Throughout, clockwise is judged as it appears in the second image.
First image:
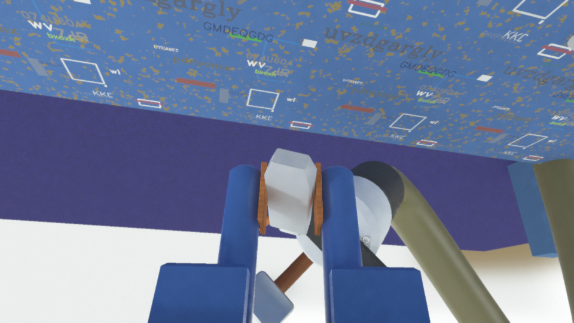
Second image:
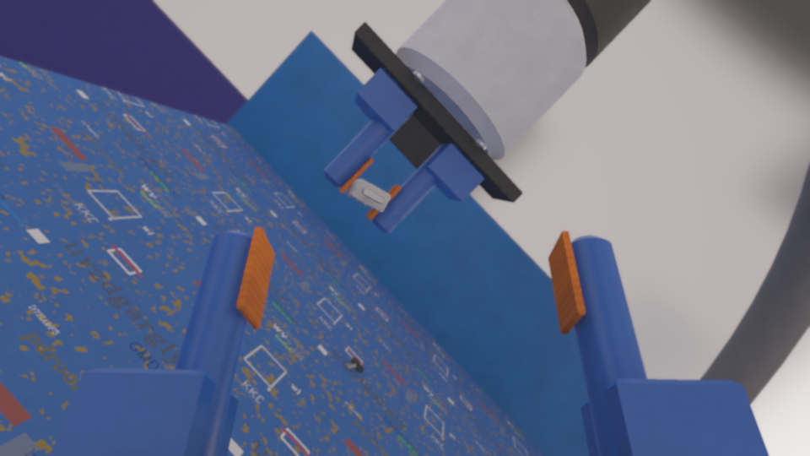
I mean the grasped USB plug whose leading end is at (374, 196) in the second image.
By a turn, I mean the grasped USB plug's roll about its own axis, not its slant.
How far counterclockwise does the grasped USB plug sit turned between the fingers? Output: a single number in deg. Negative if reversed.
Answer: 15
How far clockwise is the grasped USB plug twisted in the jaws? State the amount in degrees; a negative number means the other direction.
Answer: -15
